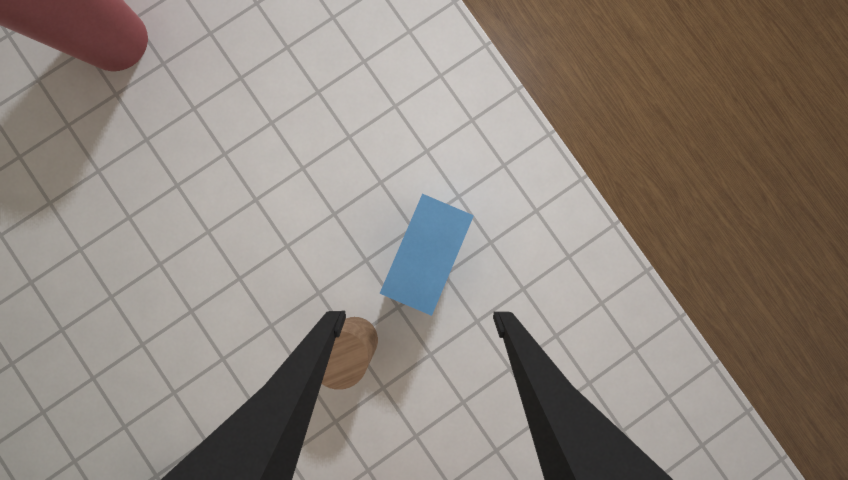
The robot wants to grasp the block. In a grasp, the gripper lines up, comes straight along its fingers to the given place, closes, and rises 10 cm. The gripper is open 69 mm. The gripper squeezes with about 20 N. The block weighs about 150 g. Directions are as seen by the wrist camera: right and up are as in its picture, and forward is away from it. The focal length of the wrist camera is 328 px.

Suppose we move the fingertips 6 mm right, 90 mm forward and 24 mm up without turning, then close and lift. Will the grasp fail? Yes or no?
No

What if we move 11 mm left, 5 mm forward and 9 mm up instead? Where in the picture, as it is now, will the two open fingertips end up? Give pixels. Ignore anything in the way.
(325, 294) and (468, 294)

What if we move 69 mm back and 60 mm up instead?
(282, 139) and (549, 142)

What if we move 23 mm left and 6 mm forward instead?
(301, 311) and (443, 311)

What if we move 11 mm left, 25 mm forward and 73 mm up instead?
(337, 170) and (463, 171)
